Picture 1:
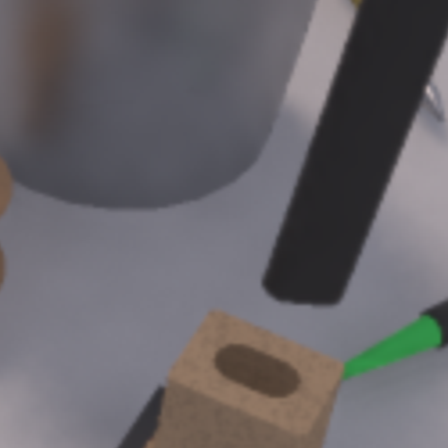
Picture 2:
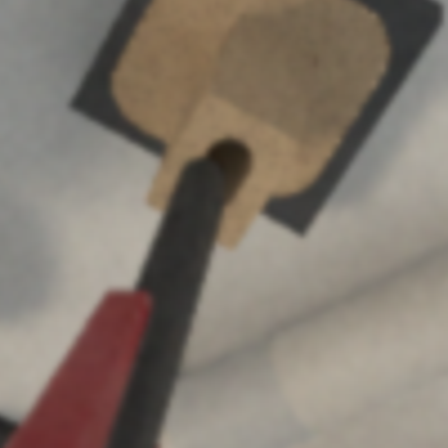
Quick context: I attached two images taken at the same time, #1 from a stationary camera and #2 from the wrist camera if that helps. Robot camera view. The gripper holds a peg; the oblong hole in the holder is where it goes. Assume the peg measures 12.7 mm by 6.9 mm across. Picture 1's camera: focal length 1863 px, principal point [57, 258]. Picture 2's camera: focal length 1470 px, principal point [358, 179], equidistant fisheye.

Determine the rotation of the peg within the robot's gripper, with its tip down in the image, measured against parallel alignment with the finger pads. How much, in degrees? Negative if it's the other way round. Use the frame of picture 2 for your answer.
8.9
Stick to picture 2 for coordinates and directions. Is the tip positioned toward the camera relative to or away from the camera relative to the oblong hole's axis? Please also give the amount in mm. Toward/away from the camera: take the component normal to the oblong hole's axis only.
Toward, 4 mm
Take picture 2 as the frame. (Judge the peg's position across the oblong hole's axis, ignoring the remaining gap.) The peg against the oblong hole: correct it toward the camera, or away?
away
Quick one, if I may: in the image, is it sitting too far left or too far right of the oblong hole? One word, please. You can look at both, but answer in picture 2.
left
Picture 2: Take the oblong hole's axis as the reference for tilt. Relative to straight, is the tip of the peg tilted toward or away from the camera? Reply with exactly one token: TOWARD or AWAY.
AWAY
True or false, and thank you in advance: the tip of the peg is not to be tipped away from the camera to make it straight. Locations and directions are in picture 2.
True
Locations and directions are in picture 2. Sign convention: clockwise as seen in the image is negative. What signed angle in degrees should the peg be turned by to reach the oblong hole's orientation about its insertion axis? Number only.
-29.3
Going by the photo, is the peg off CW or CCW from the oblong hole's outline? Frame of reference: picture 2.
It's off 29.3° CCW.
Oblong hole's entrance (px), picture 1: [257, 370]
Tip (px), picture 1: [302, 288]
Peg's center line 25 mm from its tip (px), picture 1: [347, 169]
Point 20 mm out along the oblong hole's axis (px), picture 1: [277, 281]
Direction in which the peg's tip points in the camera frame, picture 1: [-0.16, 0.68, 0.71]
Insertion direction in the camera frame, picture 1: [-0.08, 0.71, 0.70]
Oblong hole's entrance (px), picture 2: [220, 174]
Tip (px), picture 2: [201, 196]
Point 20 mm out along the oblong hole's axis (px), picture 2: [203, 225]
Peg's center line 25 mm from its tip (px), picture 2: [180, 257]
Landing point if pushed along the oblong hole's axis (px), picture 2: [217, 150]
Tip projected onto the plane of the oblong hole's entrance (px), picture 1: [283, 368]
